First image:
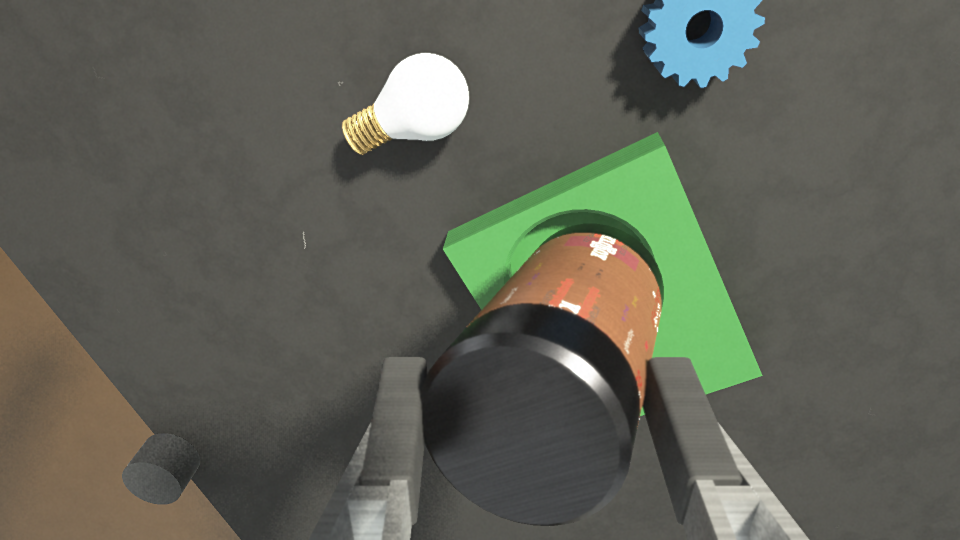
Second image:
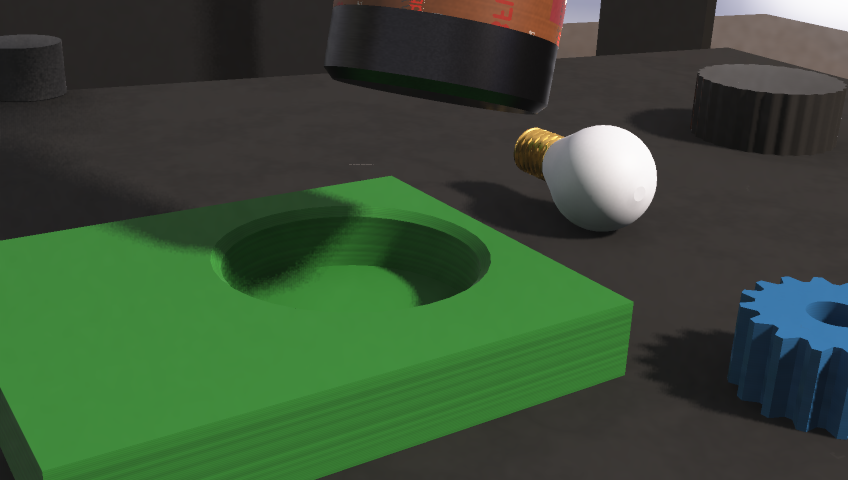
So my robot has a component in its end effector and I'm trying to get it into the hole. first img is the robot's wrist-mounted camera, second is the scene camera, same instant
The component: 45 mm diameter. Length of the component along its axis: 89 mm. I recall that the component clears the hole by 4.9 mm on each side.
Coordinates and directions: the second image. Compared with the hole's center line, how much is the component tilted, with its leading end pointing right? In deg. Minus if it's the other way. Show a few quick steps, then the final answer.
Leading end at (433, 96)
10 mm back along its center line: (442, 46)
If it were straight, that would be at (435, 46)
The difference has a component of 7.5 px right
At about 5.08 px/mm, that's 7.5 / 5.08 = 1.5 mm
Its rear end leans asin(1.5 / 10) = 9° that way, so its leading end points left
Final answer: -9
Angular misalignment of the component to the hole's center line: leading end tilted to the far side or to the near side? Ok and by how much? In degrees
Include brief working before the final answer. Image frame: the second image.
If it were straight, the component would be seen about 77° from end-on
It's seen about 92° from end-on
Its rear end leans 92 - 77 = 15° to the far side, so its leading end points to the near side
Final answer: near side, 15 degrees
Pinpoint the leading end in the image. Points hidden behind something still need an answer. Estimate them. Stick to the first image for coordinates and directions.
(593, 288)
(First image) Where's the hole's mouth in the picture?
(579, 278)
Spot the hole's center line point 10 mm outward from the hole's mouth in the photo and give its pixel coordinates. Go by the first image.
(580, 292)
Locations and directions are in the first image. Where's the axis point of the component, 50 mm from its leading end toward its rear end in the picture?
(559, 354)
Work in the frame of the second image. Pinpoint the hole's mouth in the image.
(352, 252)
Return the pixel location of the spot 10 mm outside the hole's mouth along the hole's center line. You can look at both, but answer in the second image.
(352, 207)
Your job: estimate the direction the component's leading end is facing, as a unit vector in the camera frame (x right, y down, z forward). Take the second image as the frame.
[-0.17, 0.98, 0.10]
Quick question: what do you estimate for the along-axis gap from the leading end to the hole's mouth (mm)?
34.2 mm
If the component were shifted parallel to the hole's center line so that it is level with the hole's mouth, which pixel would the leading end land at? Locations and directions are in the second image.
(428, 255)
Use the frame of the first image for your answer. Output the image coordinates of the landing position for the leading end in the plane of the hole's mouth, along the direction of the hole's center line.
(587, 242)
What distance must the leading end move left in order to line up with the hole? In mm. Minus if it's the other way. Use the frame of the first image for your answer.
4.6
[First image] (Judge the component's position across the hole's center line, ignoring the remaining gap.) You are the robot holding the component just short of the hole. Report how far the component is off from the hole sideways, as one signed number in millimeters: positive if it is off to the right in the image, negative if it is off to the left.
+4.6 mm
